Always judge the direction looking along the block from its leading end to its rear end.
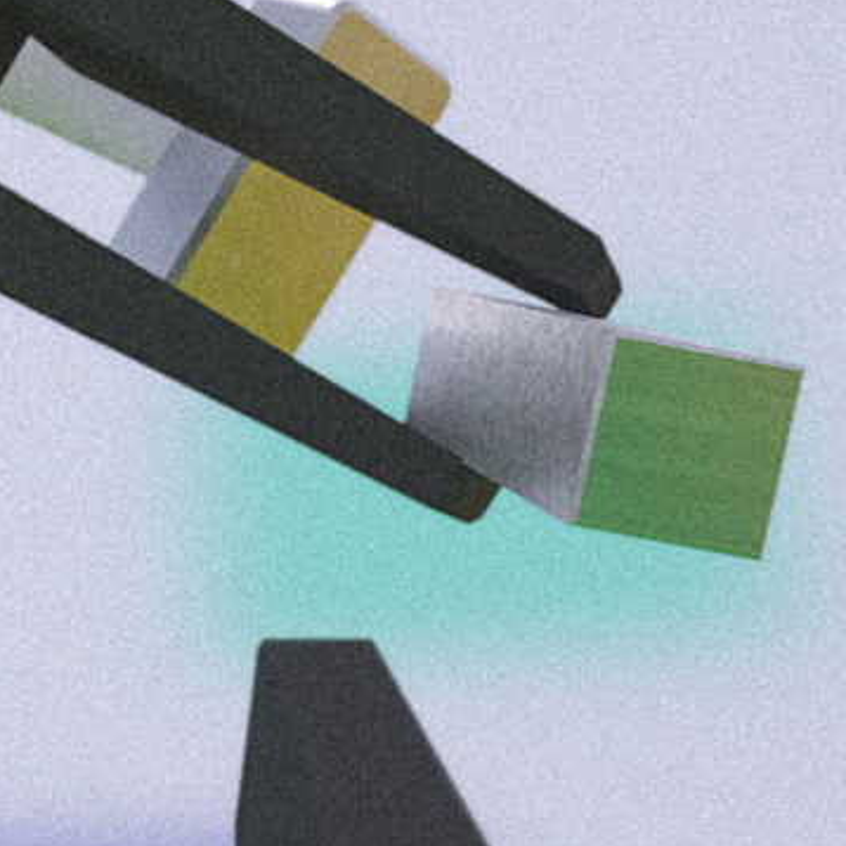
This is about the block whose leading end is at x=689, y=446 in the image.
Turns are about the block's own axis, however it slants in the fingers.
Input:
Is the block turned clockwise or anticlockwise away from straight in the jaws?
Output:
Anticlockwise
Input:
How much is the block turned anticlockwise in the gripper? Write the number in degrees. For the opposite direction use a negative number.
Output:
+20
